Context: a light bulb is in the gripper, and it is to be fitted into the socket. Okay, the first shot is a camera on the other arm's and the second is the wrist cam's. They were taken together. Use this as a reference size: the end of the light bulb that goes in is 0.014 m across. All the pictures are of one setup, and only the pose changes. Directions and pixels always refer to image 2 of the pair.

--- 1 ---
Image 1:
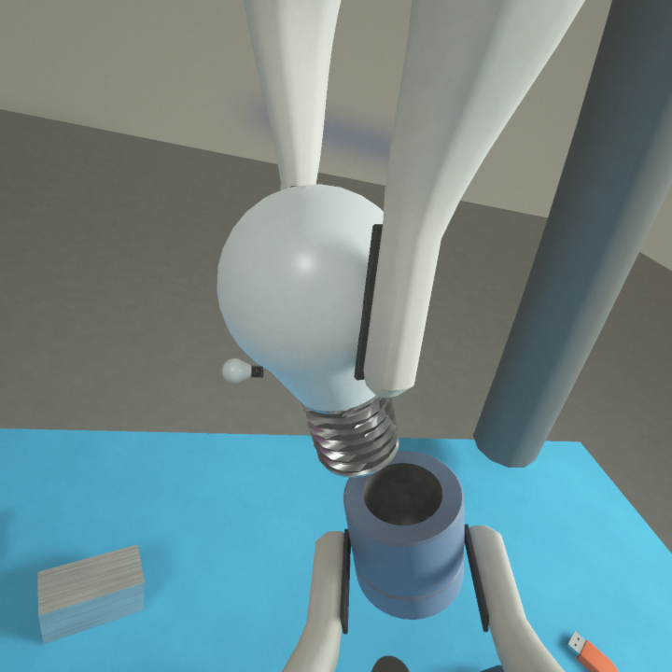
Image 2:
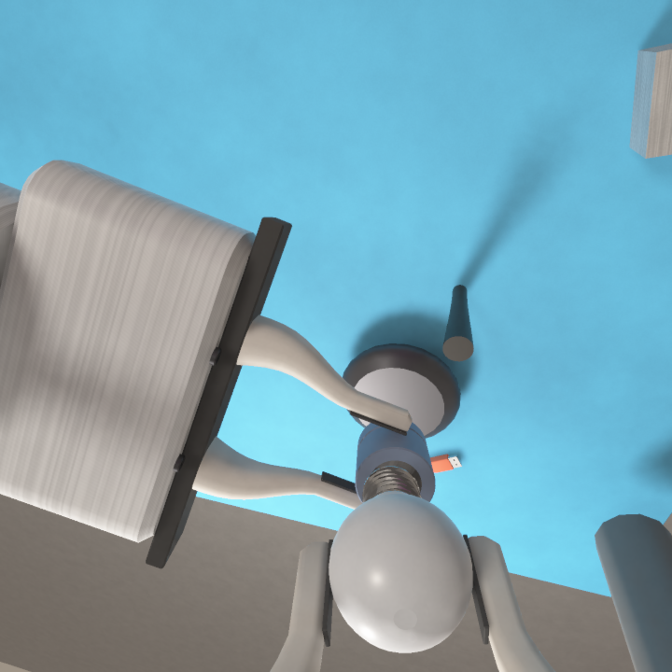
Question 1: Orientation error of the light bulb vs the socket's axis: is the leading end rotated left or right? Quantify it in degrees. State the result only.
1° left

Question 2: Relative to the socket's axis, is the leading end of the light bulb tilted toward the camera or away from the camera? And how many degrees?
5° away

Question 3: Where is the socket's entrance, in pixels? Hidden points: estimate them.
[395, 484]

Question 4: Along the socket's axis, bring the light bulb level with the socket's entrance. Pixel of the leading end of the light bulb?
[388, 459]

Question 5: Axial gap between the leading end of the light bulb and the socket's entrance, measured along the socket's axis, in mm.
17 mm

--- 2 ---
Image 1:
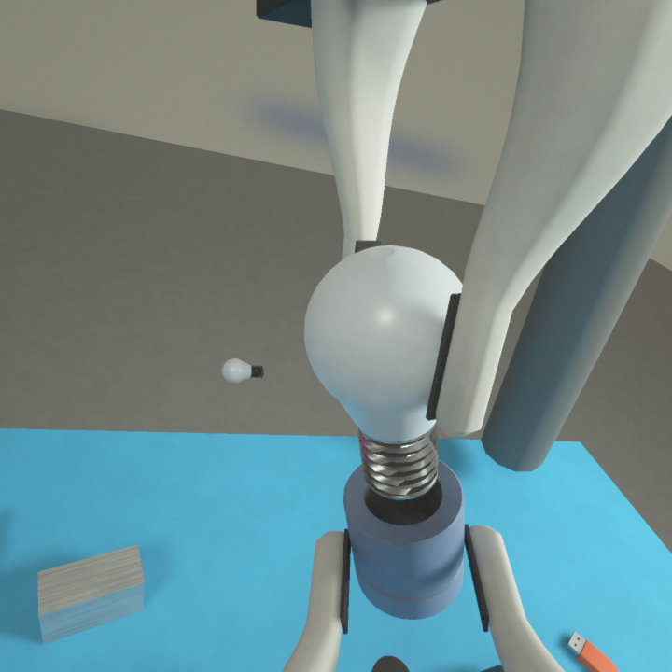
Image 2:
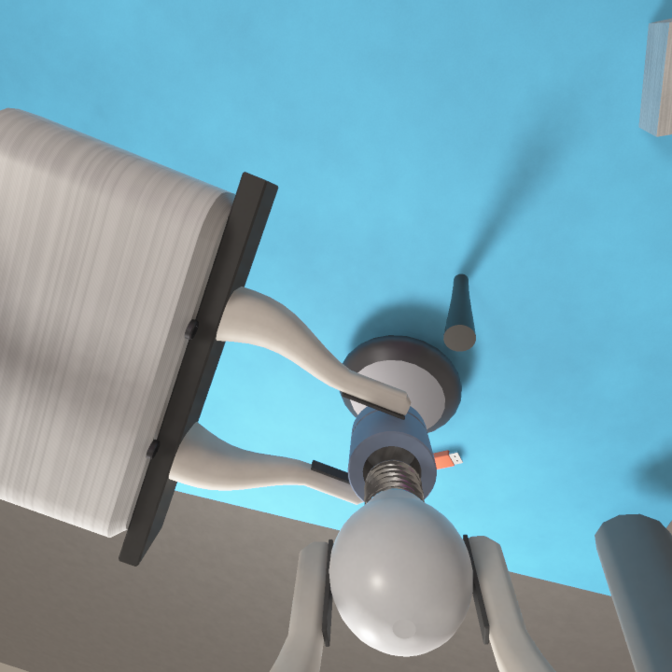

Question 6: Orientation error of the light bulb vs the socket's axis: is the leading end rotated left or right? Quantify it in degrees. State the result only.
0°

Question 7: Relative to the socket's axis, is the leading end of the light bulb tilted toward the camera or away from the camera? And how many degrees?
0°

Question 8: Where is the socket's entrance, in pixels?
[392, 473]

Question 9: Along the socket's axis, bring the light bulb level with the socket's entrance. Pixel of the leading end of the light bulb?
[392, 473]

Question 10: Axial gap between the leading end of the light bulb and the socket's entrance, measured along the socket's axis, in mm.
5 mm
